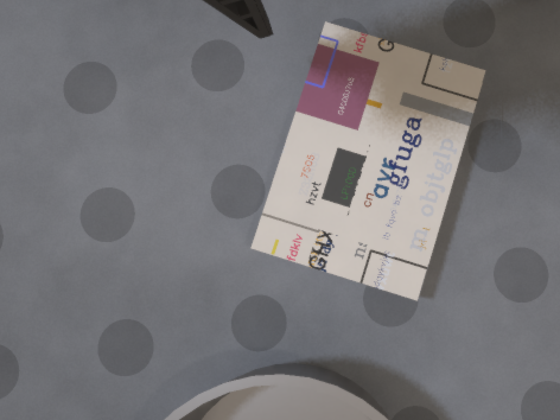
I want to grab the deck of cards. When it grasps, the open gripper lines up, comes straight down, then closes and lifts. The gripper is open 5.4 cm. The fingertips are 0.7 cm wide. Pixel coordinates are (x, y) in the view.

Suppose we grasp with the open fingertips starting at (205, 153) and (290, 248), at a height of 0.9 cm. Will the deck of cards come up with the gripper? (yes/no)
no
